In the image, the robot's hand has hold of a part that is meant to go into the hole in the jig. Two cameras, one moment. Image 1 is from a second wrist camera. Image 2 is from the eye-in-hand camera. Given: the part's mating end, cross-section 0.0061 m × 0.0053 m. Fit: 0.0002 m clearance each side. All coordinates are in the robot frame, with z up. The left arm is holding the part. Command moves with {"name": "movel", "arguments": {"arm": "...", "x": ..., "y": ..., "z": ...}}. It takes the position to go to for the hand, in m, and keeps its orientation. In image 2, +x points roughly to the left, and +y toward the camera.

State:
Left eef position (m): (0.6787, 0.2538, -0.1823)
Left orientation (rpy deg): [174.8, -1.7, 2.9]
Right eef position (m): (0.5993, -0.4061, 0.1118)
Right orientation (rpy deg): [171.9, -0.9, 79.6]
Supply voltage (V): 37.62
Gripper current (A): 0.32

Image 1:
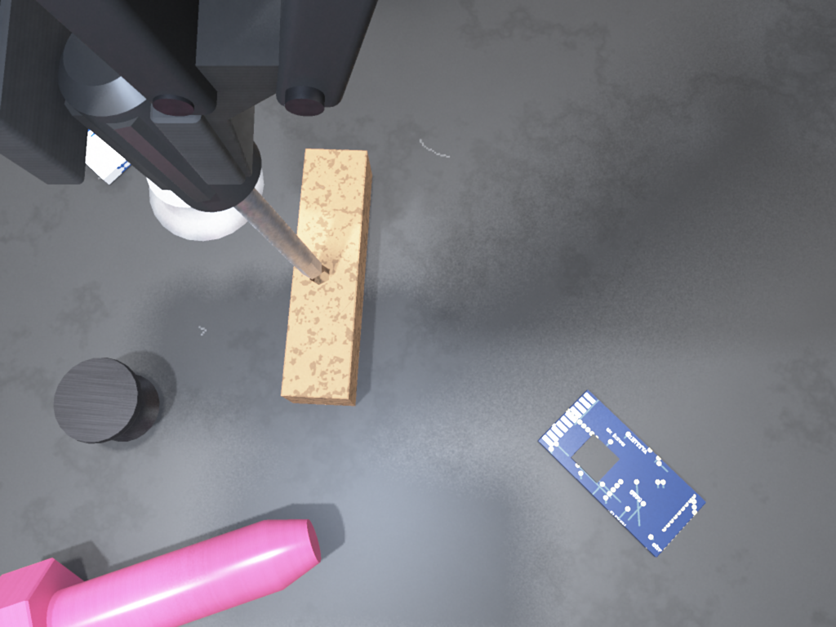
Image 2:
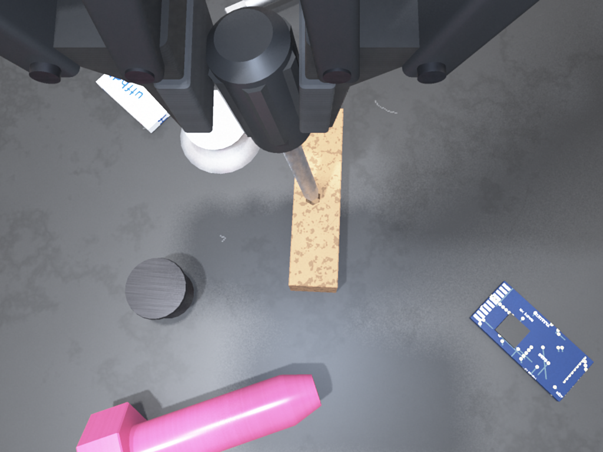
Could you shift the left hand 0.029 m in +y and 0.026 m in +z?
{"name": "movel", "arguments": {"arm": "left", "x": 0.6787, "y": 0.2828, "z": -0.1563}}
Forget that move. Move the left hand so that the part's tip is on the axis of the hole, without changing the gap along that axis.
{"name": "movel", "arguments": {"arm": "left", "x": 0.6783, "y": 0.2526, "z": -0.1823}}
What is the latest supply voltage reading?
37.62 V
